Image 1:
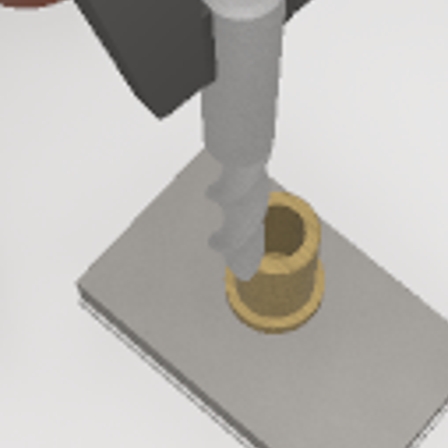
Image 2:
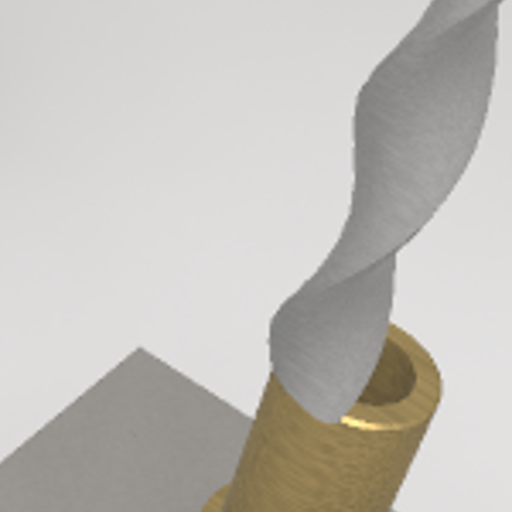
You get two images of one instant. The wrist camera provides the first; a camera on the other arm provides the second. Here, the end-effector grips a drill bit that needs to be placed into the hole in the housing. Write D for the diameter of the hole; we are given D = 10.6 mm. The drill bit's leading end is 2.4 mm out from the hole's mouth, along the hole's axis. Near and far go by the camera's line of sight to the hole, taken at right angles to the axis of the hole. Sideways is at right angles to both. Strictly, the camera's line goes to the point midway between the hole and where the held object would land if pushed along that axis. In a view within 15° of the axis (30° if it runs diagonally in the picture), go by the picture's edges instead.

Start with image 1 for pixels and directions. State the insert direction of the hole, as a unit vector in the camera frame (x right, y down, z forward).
[-0.02, 0.29, 0.96]

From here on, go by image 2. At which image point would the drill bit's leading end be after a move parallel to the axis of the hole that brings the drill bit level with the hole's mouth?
[298, 402]

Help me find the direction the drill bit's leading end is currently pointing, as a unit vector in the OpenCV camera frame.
[-0.19, 0.66, 0.73]

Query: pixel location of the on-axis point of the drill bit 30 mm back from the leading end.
[414, 127]

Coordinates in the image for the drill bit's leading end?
[305, 384]

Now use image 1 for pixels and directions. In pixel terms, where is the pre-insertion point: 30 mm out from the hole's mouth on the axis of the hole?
[280, 165]

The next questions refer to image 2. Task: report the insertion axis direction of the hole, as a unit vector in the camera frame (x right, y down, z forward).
[-0.17, 0.69, 0.70]

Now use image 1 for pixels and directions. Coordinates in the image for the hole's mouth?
[277, 231]

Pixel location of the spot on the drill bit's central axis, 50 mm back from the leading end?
[238, 155]

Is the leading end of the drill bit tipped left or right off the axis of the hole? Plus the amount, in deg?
left, 1°

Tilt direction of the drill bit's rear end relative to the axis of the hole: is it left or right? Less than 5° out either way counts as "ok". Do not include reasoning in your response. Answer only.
ok

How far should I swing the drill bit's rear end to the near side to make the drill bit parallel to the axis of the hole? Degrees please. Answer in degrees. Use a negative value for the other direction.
-3

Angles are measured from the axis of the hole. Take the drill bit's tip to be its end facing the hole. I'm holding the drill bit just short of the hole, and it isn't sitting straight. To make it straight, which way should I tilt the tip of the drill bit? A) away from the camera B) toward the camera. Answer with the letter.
B

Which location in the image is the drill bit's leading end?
[236, 256]

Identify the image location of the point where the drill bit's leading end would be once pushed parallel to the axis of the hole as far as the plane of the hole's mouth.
[236, 261]

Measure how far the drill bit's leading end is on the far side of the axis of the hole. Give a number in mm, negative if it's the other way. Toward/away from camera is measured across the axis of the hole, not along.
-5.7

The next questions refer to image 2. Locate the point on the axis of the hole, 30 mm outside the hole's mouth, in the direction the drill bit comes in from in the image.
[463, 110]

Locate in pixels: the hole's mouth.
[363, 365]
